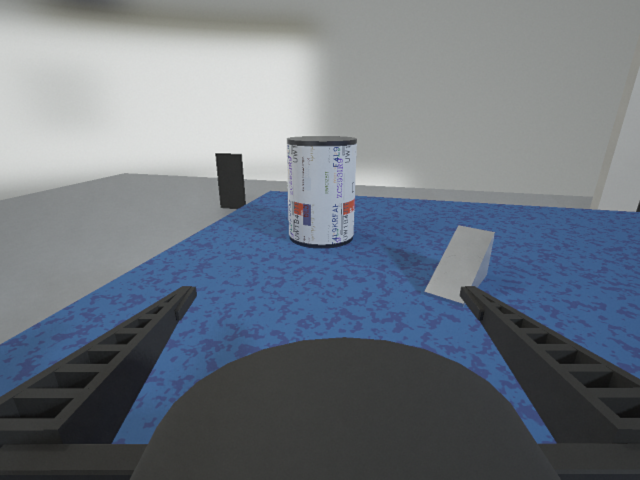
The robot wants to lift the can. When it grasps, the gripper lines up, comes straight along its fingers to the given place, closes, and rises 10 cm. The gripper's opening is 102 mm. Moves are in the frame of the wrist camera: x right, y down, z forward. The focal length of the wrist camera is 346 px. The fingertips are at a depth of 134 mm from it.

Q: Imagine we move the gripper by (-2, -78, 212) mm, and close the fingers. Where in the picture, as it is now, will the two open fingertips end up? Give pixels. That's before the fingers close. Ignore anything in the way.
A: (270, 182) and (371, 182)

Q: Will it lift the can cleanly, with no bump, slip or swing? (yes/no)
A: no
